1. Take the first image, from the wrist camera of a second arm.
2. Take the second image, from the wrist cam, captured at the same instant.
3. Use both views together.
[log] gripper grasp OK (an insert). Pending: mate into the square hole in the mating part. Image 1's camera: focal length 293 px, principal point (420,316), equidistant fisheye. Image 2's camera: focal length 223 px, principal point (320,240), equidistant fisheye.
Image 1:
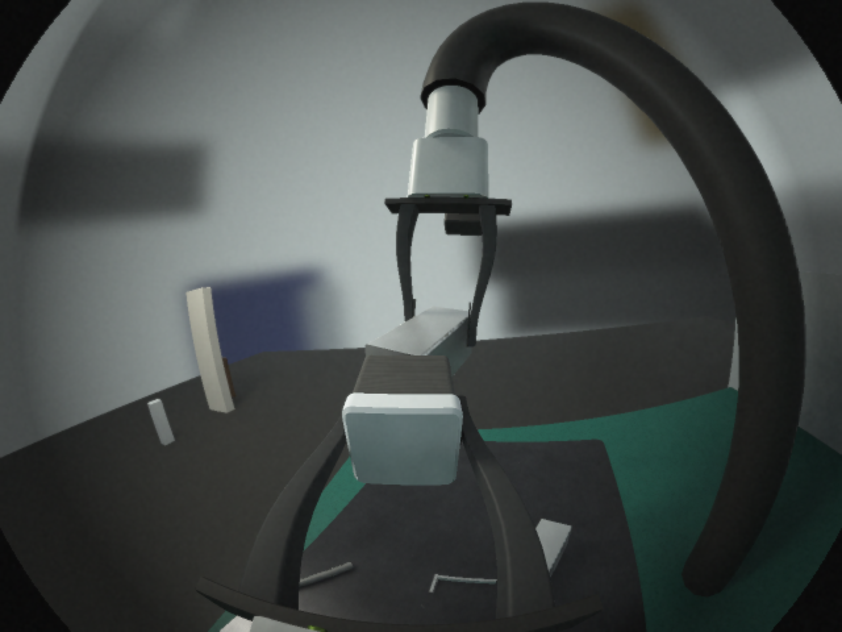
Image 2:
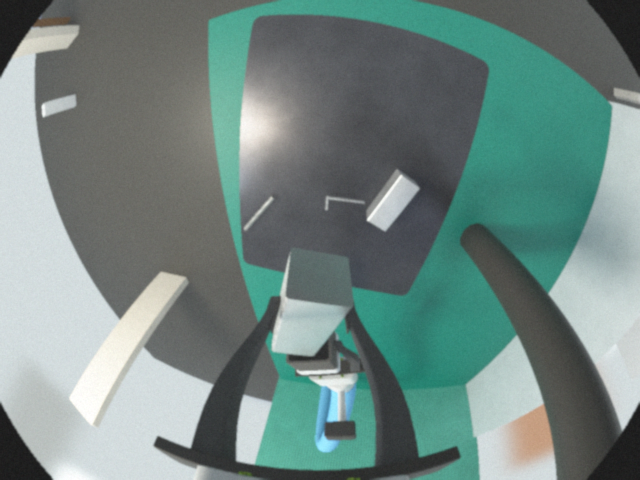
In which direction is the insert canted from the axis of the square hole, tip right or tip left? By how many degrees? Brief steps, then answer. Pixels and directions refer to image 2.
Tip at (294,334)
50 mm back along its center line: (304,312)
If it were straight, that would be at (275,312)
The difference has a component of 26.8 px right
At about 1.17 px/mm, that's 26.8 / 1.17 = 22.9 mm
Its tail end leans asin(22.9 / 50) = 27° that way, so its tip points left
=> 27° left

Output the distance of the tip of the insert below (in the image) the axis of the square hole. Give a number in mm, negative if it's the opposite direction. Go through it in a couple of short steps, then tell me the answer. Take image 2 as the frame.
Tip at (294,334), square hole at (308,341)
Gap along the axis ≈ 16.2 mm
Pushed straight in, it lands at (299,340)
Its miss has a component of 2.0 px up in the image
Scale that way ≈ 0.87 px/mm
Offset = 2.0 / 0.87 = 2.3 mm
=> -2.3

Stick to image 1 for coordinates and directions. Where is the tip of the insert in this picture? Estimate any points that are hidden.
(392,379)

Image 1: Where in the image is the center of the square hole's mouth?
(407,390)

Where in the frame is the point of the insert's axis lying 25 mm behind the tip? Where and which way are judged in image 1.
(411,363)

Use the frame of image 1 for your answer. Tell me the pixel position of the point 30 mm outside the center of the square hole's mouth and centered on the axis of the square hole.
(409,365)

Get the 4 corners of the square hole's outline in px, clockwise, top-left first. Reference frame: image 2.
(290,325), (327,322), (329,359), (288,361)

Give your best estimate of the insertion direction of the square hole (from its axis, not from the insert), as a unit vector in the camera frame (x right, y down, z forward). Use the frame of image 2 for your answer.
[0.22, 0.70, 0.68]

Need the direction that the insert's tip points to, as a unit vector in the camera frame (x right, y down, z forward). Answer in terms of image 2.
[-0.26, 0.71, 0.65]

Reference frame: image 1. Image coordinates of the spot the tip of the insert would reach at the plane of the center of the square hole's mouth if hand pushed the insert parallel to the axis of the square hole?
(390,393)
